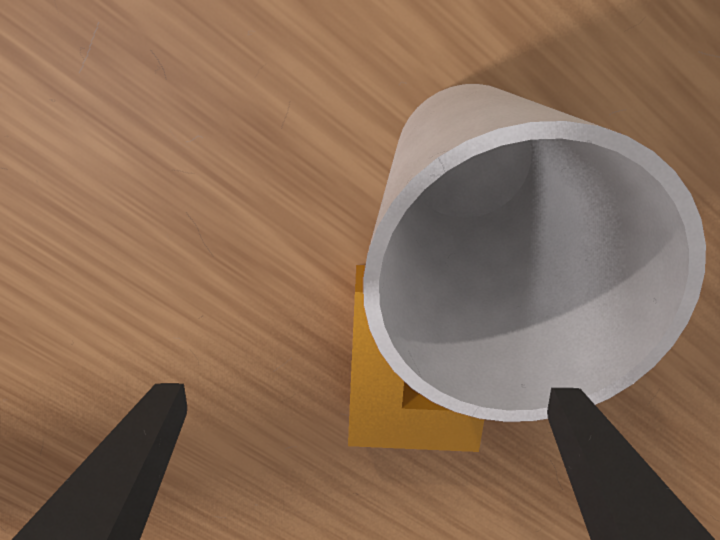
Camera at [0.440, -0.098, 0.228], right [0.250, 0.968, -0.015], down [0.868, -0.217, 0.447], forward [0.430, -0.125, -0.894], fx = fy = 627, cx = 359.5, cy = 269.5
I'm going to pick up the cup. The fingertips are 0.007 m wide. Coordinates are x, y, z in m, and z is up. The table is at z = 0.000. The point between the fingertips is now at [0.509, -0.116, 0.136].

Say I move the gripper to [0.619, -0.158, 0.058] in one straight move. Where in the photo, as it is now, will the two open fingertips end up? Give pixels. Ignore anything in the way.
[243, 515] and [418, 518]

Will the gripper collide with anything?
No.

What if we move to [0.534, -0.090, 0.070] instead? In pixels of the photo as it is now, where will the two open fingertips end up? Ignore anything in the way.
[360, 301] and [590, 303]

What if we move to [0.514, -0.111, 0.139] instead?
[217, 422] and [583, 426]
